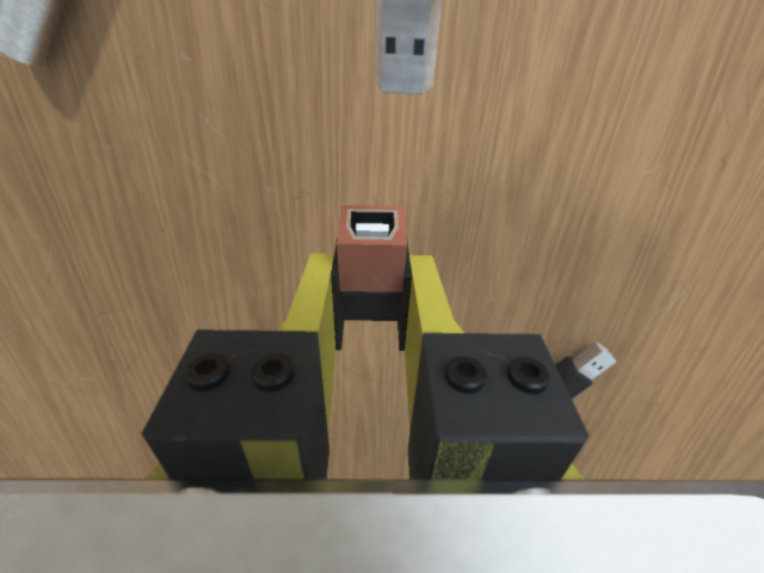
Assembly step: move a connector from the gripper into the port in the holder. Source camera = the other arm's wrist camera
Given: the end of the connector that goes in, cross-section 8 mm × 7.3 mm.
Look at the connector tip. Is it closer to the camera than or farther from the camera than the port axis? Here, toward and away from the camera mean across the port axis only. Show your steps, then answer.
Tip at (404, 84), port at (372, 224)
Gap along the axis ≈ 26.8 mm
Pushed straight in, it lands at (394, 233)
Its miss has a component of 8.9 px closer to the camera
Scale that way ≈ 3.19 px/mm
Offset = 8.9 / 3.19 = 2.8 mm
Final answer: Closer

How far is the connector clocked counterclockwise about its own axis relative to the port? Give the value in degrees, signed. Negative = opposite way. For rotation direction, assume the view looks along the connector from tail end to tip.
-8

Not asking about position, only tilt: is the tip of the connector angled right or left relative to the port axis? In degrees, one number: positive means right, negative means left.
1

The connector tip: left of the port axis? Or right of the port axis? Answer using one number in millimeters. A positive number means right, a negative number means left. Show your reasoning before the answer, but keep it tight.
Tip at (404, 84), port at (372, 224)
Gap along the axis ≈ 26.8 mm
Pushed straight in, it lands at (394, 233)
Its miss has a component of 22.1 px right
Scale that way ≈ 5.12 px/mm
Offset = 22.1 / 5.12 = 4.3 mm
Final answer: 4.3
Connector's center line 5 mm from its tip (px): (406, 44)
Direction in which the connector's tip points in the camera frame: [-0.02, 0.69, 0.73]
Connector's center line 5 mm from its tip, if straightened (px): (407, 44)
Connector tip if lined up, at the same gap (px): (374, 76)
